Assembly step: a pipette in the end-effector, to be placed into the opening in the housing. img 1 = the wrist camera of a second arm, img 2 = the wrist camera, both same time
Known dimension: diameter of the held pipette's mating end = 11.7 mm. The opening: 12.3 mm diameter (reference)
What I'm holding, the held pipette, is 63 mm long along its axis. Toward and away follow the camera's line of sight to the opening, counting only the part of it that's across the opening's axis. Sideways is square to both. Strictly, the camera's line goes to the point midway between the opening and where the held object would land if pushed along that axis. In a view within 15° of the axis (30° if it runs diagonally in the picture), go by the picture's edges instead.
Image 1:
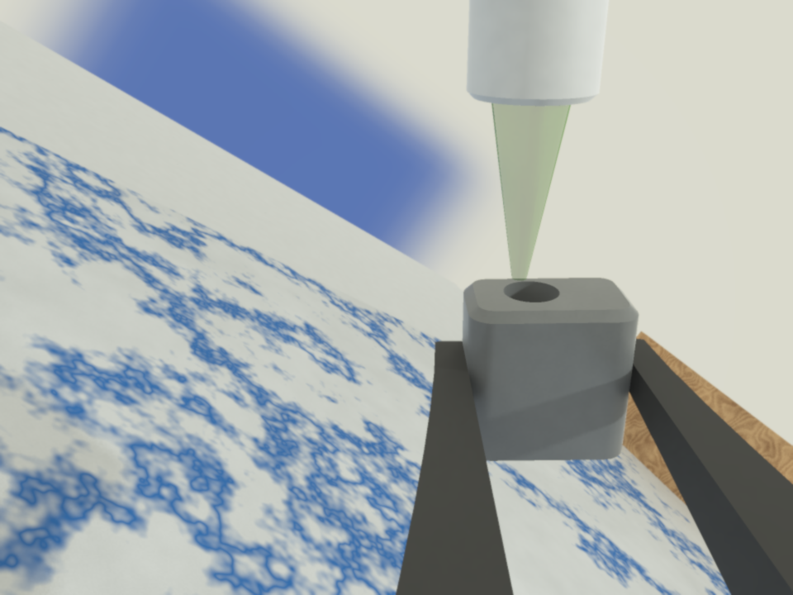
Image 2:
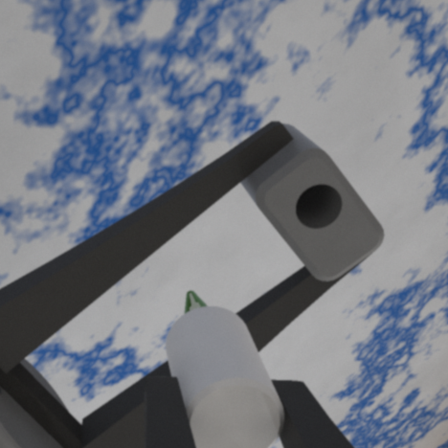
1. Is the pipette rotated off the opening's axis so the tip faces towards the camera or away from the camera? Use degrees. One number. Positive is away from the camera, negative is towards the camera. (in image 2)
-1
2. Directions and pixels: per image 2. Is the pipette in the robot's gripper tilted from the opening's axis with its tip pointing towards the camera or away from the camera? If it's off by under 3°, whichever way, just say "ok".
ok
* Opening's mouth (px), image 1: [531, 291]
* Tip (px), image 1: [519, 277]
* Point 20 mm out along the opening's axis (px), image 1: [536, 203]
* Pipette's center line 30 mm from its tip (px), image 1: [532, 84]
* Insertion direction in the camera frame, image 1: [0.02, 0.92, 0.39]
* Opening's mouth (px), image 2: [318, 206]
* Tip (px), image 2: [190, 294]
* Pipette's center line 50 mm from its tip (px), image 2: [223, 389]
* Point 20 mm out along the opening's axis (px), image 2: [340, 229]
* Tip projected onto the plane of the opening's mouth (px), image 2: [182, 269]
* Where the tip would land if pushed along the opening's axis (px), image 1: [513, 378]
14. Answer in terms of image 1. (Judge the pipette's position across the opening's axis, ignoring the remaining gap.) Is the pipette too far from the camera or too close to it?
Too close to the camera, by 40 mm.
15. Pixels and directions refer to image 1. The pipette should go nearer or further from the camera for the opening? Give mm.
Further, 40 mm.
